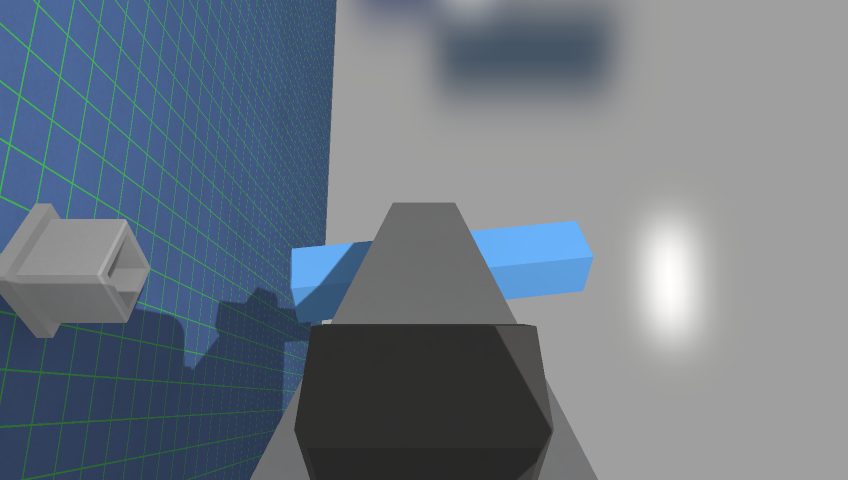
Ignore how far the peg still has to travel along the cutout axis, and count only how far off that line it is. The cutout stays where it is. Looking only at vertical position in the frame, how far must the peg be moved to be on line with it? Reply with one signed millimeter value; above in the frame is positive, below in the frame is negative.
+3 mm
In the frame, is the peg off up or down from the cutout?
down
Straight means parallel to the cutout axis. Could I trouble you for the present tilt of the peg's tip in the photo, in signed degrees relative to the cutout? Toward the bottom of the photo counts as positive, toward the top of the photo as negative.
+6°
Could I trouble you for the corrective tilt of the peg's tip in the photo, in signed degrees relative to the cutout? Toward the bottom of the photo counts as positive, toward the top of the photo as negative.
-6°
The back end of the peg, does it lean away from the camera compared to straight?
Yes
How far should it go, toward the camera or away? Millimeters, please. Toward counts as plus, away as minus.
-1 mm
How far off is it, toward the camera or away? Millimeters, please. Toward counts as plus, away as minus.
+1 mm
